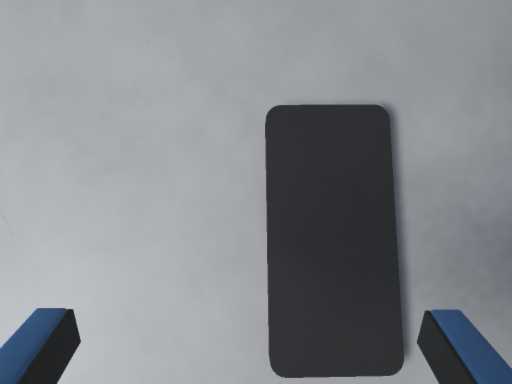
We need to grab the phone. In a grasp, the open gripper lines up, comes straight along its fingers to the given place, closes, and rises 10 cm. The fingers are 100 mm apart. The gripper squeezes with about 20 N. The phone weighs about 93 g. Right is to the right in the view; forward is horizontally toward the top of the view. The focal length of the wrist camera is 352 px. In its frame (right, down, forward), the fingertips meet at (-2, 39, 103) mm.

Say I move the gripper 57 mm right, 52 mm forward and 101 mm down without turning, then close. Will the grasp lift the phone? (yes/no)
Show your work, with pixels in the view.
Open fingertips: (262, 189) and (429, 191)
Their height above the table: 11 mm
Way in: clear.
The fingers overlap it by 2 mm from their tips.
Width at the pads: 76 mm
Once gripped, the pads press on it head-on.
Weight: about 93 g
Center of mass: (330, 234)
The pads can hold that.
Answer: yes

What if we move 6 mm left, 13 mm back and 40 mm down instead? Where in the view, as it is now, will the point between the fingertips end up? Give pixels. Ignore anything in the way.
(234, 332)

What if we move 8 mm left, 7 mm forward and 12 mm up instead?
(220, 309)

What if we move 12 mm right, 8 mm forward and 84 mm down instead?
(273, 269)

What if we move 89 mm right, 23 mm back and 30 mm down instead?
(489, 369)

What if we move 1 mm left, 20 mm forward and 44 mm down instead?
(248, 250)

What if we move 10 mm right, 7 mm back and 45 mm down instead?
(275, 314)
